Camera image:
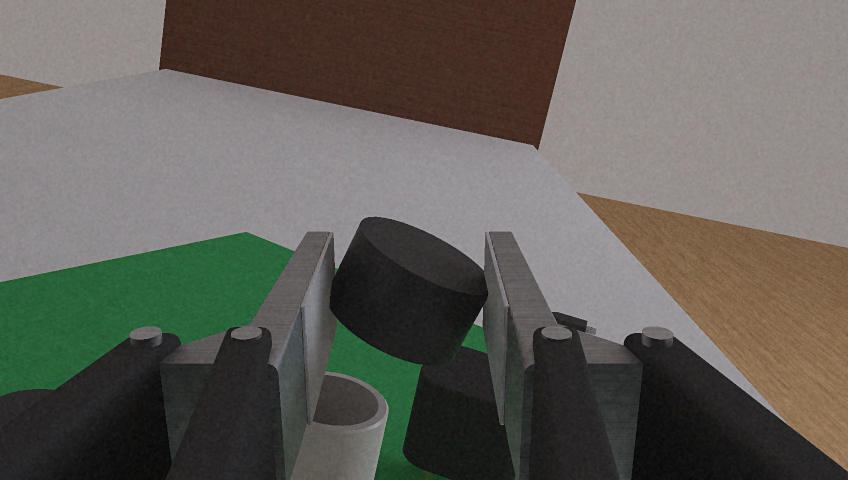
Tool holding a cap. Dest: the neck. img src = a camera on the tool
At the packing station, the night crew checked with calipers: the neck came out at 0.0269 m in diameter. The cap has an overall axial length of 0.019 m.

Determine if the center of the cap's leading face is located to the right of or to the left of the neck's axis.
right
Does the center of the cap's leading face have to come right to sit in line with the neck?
no
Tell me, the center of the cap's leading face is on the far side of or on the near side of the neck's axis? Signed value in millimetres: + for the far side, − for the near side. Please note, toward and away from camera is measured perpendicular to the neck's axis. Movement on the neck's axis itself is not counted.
7
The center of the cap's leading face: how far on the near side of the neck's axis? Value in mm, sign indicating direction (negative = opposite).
-7
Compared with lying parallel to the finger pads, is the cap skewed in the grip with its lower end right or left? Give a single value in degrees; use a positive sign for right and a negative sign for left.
-26.2
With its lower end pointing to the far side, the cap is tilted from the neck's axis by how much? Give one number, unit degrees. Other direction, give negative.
1.2
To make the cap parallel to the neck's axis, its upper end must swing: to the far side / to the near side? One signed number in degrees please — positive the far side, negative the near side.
1.2
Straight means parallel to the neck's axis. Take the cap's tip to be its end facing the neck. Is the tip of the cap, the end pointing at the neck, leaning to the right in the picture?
No
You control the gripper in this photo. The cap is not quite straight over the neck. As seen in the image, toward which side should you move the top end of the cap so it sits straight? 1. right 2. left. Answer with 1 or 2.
2
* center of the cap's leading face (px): (391, 322)
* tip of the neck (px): (330, 398)
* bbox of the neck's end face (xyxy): [273, 371, 386, 430]
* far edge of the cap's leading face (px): (395, 296)
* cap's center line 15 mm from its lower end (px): (420, 267)
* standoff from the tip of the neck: 18 mm
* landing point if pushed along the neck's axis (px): (376, 392)
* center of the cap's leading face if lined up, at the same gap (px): (344, 325)
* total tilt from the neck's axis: 14.5 degrees
